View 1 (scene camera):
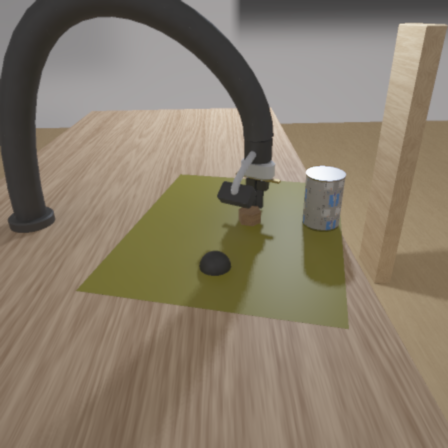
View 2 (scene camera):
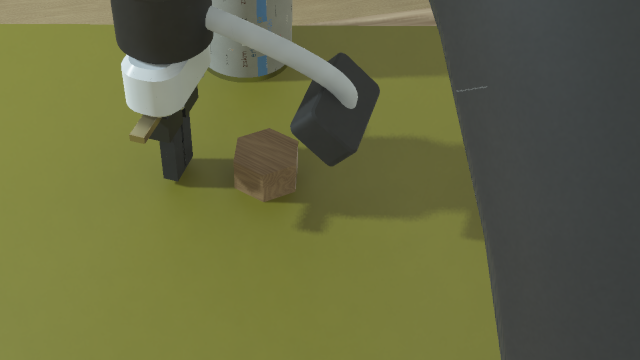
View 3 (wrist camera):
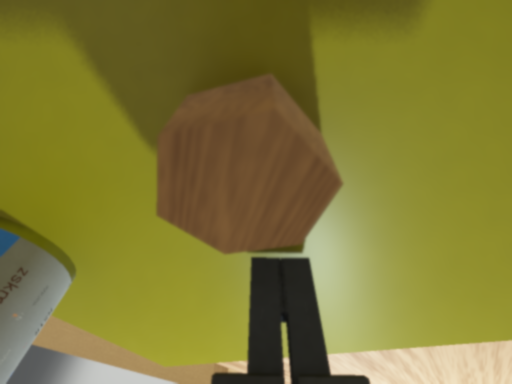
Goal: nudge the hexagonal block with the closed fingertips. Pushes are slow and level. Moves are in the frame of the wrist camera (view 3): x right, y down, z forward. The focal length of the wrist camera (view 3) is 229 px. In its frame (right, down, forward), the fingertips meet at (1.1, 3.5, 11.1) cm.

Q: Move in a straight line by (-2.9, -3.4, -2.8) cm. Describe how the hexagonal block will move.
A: It slides, and turns clockwise by about 20° (seen from above).
